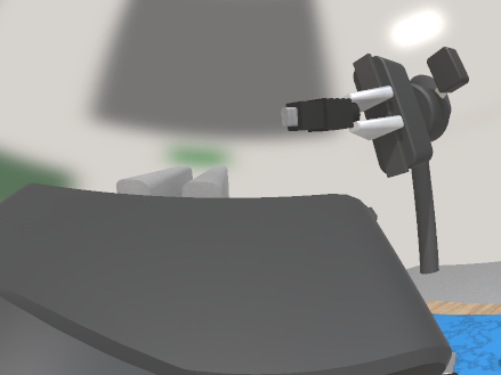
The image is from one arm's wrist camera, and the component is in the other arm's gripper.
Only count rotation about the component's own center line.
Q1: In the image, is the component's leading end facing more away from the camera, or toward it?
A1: Toward

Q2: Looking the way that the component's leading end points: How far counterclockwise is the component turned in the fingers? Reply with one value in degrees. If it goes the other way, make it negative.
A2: 17
